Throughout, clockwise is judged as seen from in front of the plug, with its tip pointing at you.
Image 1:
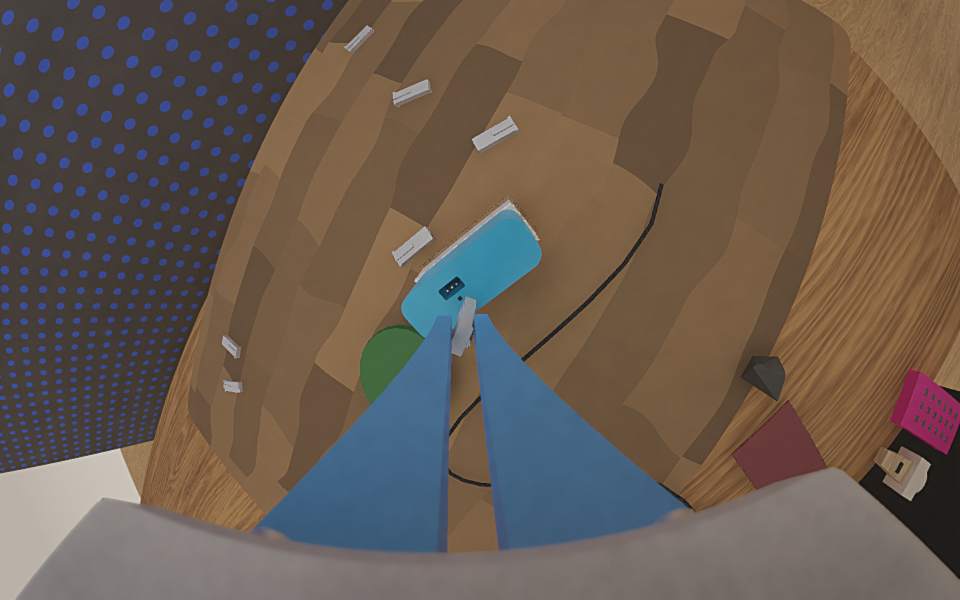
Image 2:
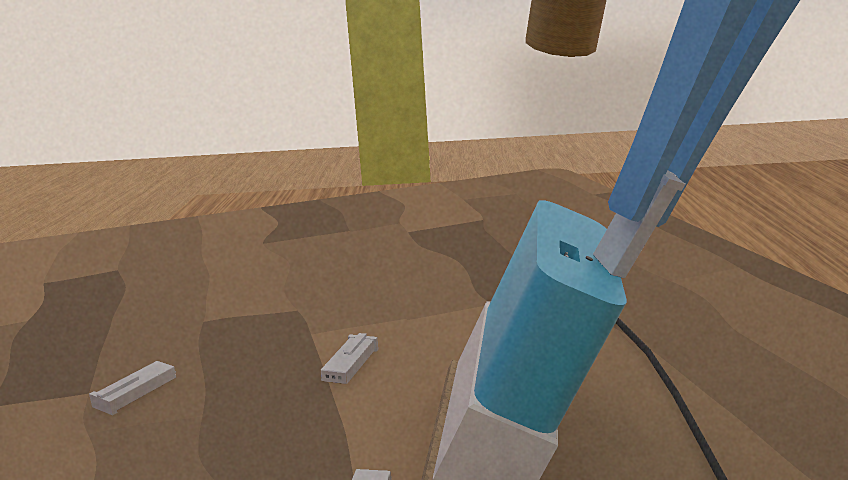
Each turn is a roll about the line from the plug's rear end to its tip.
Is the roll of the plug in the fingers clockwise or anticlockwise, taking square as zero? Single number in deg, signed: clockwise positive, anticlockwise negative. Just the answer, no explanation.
-23
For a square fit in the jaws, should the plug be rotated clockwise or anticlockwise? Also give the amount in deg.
clockwise, 23°
